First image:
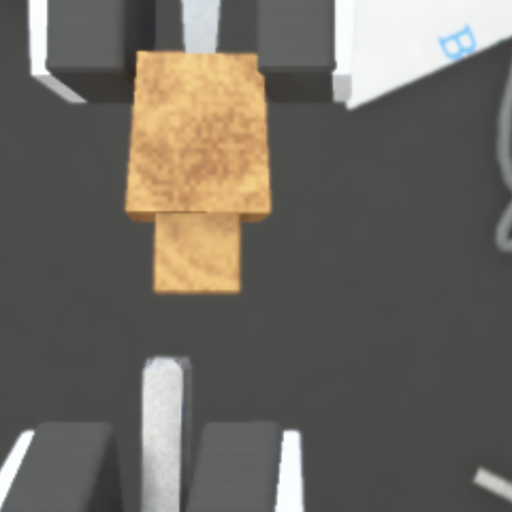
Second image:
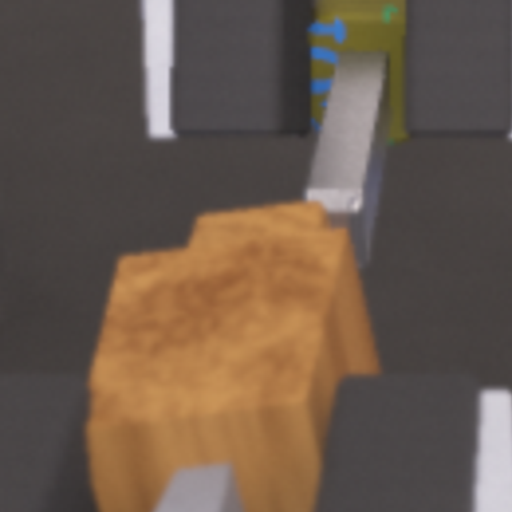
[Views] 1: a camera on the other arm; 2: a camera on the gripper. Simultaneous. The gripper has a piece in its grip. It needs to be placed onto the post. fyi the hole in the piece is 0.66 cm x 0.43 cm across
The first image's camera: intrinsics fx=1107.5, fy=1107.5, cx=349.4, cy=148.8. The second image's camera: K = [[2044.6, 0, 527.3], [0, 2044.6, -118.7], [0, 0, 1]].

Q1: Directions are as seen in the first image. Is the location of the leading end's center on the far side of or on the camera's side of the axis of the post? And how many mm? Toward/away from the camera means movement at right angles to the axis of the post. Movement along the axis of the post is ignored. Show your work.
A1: The first image: leading end at (196, 293), post at (168, 358)
The second image: leading end at (276, 276), post at (334, 237)
Let g be the gap along the axis, d the offset away from the first image's camera, and s the offset to the right in the first image
s ≈ 2.9 mm
In the first image it looks 6.7 mm out along the axis: 1.0 g + 0.06 d = 6.7
In the second image it looks 3.3 mm out along the axis: 0.53 g + 0.79 d + 0.31 s = 3.3
Solving: g = 6.8 mm, d = -1.5 mm
Answer: camera's side, 1.5 mm
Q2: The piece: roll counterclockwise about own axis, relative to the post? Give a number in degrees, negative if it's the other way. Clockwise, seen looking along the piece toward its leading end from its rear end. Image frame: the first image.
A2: 9
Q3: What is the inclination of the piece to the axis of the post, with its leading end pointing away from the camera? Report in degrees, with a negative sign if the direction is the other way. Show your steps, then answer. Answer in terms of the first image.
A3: If it were straight, the piece would be seen about 90° from end-on
It's seen about 90° from end-on
Its rear end leans 90 - 90 = 0°
Answer: 0
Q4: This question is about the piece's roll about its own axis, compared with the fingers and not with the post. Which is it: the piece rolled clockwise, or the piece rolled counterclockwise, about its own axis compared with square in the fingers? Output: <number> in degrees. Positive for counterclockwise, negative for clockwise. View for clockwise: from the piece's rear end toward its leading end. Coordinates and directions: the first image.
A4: 8
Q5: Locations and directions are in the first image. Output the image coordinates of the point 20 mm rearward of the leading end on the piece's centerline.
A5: (199, 106)
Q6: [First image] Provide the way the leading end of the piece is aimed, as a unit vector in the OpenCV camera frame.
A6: [0.00, 0.99, -0.13]
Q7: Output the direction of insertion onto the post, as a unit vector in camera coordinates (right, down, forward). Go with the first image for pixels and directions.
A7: [0.00, 0.99, -0.13]
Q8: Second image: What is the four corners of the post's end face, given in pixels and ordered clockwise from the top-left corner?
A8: (307, 200), (358, 200), (361, 273), (310, 273)
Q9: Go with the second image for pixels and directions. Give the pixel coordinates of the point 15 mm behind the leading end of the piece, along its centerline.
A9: (243, 414)
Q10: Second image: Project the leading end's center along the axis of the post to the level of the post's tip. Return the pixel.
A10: (289, 223)
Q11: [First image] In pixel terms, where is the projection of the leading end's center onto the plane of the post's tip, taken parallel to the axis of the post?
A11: (195, 359)
